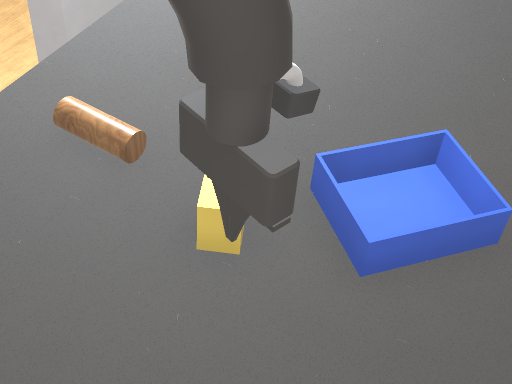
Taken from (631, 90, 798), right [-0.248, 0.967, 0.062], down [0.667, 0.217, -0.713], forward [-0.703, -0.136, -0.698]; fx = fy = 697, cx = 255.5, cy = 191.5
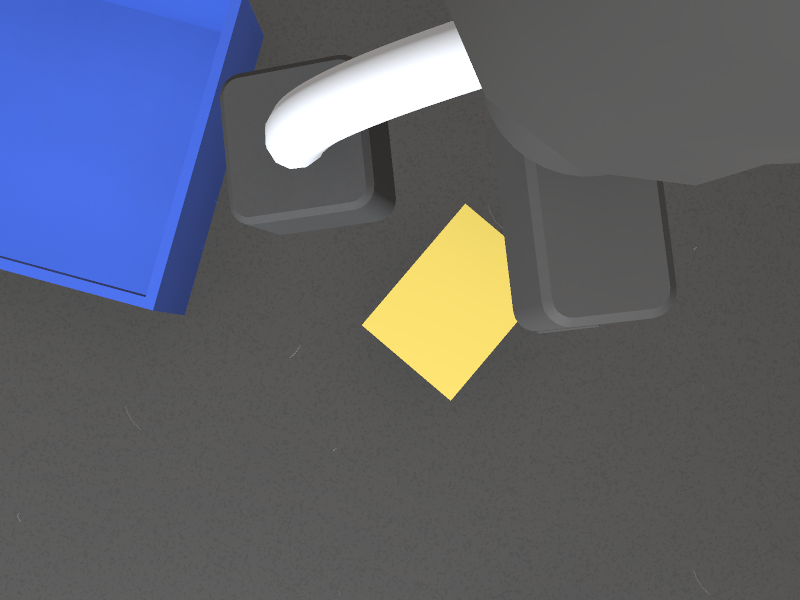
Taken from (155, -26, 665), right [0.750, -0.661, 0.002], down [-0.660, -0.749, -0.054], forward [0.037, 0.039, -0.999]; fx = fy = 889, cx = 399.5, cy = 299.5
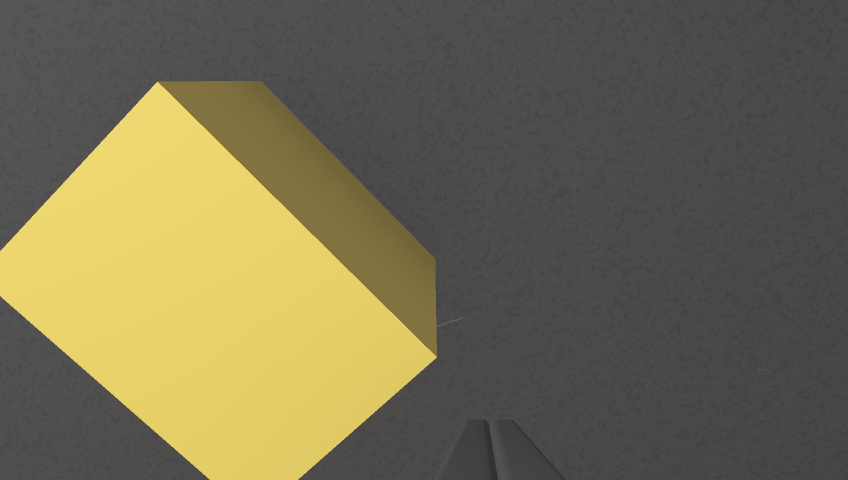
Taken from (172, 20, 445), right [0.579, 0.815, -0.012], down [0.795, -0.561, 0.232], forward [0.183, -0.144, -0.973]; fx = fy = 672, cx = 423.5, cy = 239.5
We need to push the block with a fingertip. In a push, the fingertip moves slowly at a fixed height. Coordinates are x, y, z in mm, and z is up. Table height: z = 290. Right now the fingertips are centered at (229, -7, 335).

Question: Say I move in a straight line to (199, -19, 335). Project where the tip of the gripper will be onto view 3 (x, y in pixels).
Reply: (334, 344)

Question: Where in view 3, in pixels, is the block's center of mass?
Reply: (258, 265)

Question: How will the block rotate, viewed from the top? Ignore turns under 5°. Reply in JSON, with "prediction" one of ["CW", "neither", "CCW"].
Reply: {"prediction": "neither"}

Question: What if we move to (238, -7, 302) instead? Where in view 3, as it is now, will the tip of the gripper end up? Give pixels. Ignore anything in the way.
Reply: (499, 388)

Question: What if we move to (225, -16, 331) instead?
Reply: (434, 429)
